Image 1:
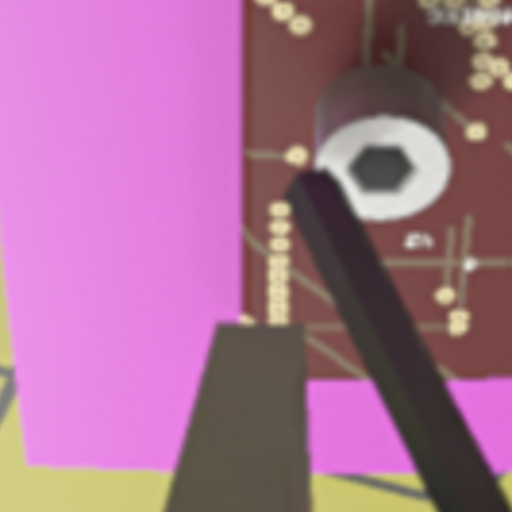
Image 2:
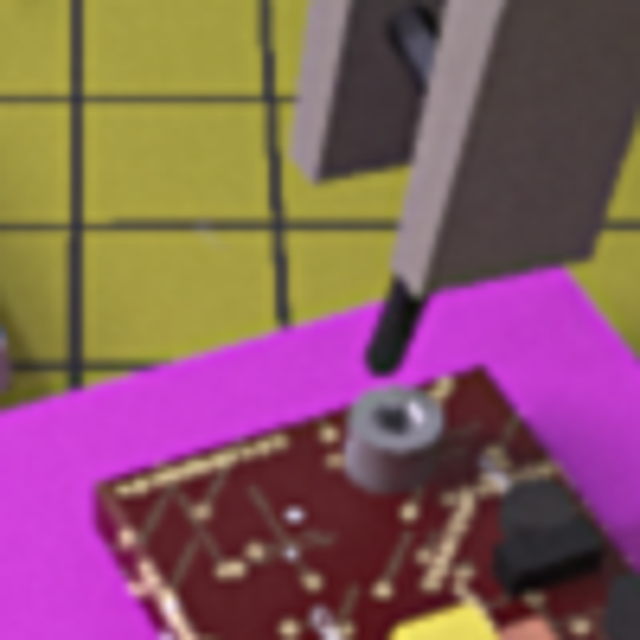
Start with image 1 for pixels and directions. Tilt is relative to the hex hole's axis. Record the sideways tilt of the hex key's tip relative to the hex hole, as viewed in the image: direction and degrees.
Left, 17°
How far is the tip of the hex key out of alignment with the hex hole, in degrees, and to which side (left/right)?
17 degrees, left
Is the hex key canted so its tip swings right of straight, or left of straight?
Left
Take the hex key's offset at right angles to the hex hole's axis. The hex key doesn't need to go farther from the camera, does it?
Yes, it does.
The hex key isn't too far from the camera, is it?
No, it isn't.
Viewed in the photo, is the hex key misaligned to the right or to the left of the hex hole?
Left
